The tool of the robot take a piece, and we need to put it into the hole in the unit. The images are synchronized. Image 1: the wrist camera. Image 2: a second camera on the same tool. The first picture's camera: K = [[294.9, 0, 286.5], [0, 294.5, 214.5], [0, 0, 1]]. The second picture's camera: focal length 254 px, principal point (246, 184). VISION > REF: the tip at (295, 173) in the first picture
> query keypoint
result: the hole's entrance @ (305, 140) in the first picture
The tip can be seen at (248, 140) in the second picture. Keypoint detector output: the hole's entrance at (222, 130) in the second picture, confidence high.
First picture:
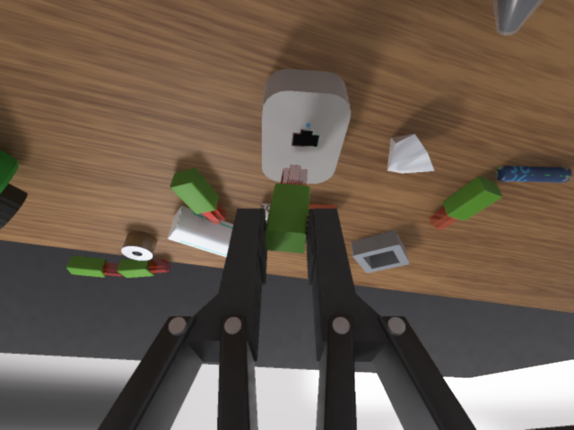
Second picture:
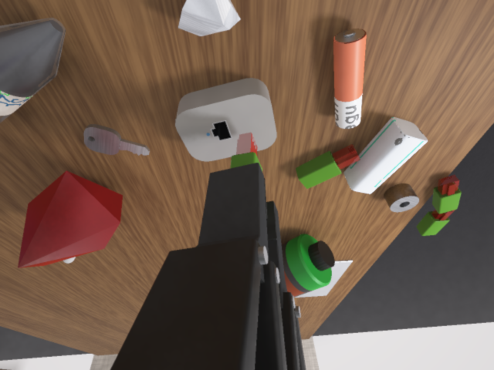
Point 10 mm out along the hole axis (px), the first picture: (306, 155)
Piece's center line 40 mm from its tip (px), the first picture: (286, 236)
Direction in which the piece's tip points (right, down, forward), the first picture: [0.11, -0.71, 0.70]
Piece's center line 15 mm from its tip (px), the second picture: (247, 162)
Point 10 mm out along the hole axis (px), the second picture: (222, 142)
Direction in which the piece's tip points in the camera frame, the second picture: [0.04, -0.84, 0.54]
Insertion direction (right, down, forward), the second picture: [-0.06, -0.76, 0.65]
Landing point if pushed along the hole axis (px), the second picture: (247, 130)
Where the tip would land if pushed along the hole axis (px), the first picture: (295, 161)
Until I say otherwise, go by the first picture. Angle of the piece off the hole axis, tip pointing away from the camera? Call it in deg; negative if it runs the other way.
8.7
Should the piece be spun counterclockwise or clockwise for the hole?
Clockwise
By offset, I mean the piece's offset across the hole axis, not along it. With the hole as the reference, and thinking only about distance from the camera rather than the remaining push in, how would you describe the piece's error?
Further from the camera than the target
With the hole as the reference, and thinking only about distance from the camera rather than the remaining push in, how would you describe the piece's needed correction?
Closer to the camera
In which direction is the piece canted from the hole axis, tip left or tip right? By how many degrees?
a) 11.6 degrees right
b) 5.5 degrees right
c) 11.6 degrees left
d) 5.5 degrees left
b
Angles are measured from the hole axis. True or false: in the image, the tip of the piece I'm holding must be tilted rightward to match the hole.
False
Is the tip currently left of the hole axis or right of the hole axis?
Left
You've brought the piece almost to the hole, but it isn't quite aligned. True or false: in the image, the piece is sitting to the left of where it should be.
True
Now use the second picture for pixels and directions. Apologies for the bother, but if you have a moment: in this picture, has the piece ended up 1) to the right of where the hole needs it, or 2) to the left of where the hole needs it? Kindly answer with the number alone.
1
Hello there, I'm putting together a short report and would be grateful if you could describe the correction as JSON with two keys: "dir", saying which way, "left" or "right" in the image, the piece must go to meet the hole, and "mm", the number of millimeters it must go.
{"dir": "left", "mm": 14}
